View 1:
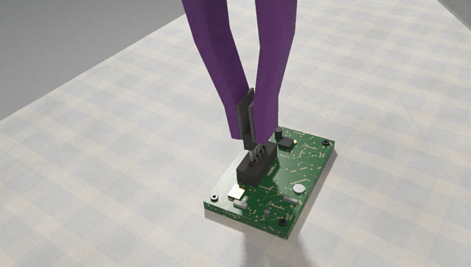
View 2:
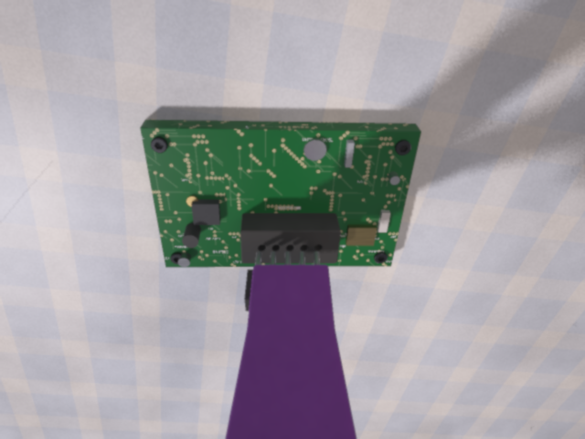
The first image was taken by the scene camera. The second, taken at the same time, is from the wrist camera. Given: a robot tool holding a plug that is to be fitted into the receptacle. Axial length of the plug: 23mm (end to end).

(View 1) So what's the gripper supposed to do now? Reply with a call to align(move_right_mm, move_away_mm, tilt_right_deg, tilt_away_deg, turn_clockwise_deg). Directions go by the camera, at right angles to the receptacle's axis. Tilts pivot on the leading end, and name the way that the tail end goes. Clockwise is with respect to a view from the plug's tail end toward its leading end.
align(-0.8, -0.9, 4, -4, 2)
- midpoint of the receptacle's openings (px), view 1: (257, 155)
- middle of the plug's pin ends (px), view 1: (258, 151)
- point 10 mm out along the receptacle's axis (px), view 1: (256, 144)
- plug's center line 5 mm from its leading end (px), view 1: (257, 145)
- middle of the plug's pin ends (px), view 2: (287, 253)
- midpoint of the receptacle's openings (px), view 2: (290, 248)
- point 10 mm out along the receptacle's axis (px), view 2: (291, 266)
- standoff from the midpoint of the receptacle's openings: 3 mm
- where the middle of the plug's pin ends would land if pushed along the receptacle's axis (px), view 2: (287, 247)
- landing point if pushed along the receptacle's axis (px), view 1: (258, 154)

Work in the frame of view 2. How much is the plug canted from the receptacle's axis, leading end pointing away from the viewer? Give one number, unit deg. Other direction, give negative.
-5
